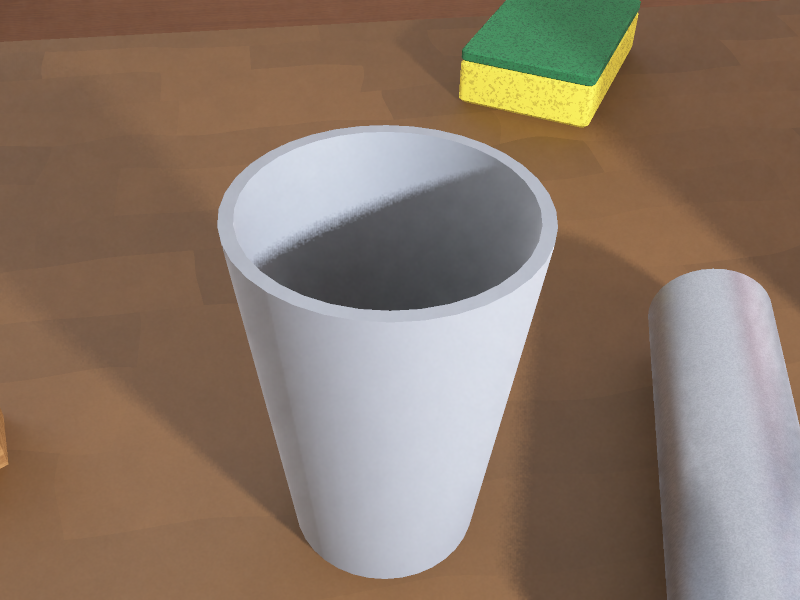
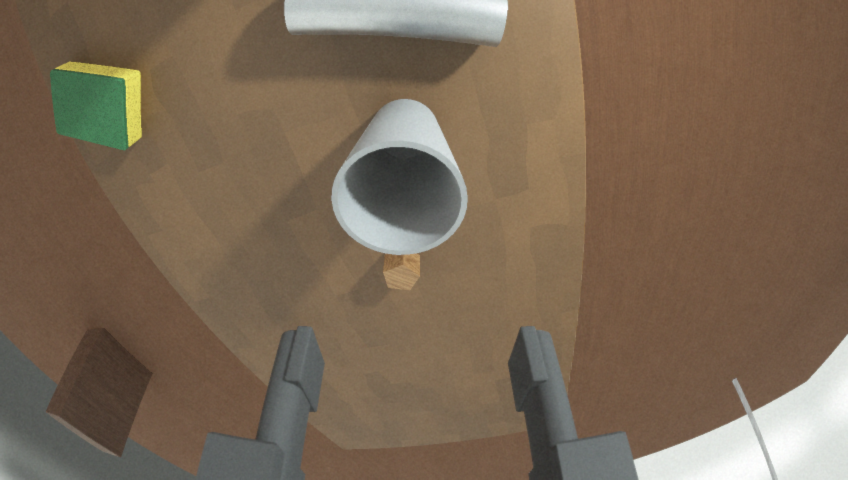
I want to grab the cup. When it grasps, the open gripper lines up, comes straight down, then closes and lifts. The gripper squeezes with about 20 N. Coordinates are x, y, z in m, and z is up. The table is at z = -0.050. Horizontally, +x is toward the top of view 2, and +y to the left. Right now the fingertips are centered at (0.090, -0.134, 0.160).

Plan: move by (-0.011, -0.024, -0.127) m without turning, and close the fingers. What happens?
It's held firmly, and lifts cleanly.

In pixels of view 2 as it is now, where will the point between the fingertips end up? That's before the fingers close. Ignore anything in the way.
(454, 185)

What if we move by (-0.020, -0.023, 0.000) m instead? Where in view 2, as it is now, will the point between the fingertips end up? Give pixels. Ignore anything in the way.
(475, 374)

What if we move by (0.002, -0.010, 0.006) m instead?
(446, 358)

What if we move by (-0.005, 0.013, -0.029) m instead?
(384, 296)

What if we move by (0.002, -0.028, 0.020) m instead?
(504, 393)

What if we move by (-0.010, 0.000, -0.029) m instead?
(416, 305)

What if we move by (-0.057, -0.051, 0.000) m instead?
(522, 408)

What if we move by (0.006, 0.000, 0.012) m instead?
(416, 368)

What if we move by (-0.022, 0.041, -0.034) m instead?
(329, 312)
